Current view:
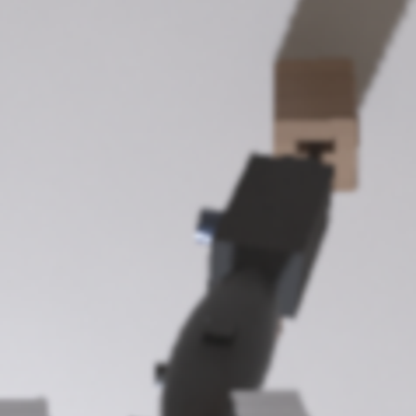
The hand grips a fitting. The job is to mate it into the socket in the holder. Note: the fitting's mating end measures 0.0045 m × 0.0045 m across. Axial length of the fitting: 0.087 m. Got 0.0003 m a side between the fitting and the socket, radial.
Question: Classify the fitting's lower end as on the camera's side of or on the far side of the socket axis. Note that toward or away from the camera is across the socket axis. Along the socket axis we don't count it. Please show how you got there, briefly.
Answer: Leading end at [298, 170], socket at [315, 156]
Gap along the axis ≈ 7.0 mm
Pushed straight in, it lands at [297, 145]
Its miss has a component of 11.9 px towards the camera
Scale that way ≈ 6.77 px/mm
Offset = 11.9 / 6.77 = 1.8 mm
Final answer: camera's side
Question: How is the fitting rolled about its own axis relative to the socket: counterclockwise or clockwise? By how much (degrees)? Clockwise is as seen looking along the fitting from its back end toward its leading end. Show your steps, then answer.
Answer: Across its leading end, its midline runs from [281, 167] to [315, 172]
Matched to the socket, that would run from [281, 169] to [315, 171]
So it's rolled about 5° clockwise
Final answer: 5° clockwise
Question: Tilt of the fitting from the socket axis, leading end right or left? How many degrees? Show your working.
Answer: Leading end at [298, 170]
50 mm back along its center line: [211, 381]
If it were straight, that would be at [303, 386]
The difference has a component of 91.9 px left
At about 9.48 px/mm, that's 91.9 / 9.48 = 9.7 mm
Its back end leans asin(9.7 / 50) = 11° that way, so its leading end points right
Final answer: 11° right
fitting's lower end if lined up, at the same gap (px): [316, 181]
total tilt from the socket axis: 11°
